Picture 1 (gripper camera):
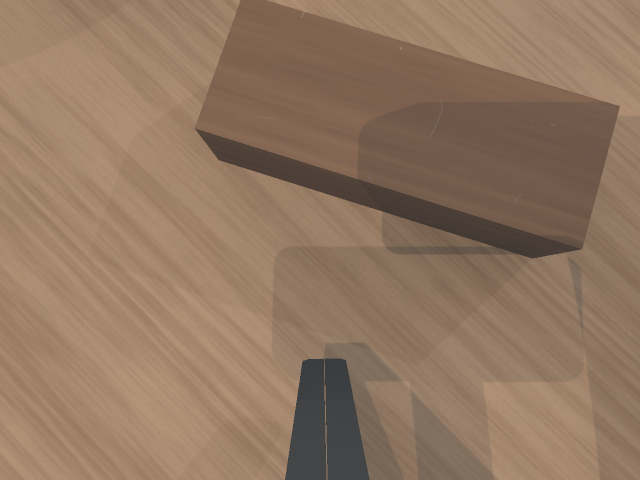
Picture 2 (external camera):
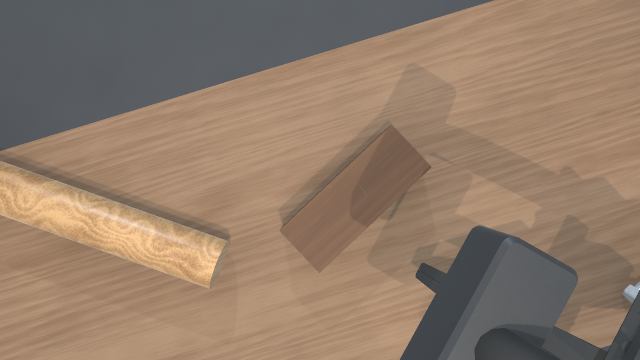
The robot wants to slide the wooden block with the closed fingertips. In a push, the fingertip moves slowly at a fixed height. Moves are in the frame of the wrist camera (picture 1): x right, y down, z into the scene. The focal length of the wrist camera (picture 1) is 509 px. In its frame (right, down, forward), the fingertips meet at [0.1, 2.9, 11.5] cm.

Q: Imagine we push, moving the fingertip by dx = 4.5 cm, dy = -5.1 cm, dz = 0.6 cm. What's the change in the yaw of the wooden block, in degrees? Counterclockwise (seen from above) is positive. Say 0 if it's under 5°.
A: 28

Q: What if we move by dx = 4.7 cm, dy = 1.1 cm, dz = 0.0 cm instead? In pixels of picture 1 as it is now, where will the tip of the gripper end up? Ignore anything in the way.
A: [530, 415]

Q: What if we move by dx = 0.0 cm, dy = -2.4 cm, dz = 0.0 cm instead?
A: [324, 264]

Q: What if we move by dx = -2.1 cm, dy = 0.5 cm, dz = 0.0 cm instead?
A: [229, 391]

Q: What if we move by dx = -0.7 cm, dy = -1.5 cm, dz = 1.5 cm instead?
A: [296, 296]

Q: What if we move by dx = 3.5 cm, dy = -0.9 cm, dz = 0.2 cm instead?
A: [476, 326]
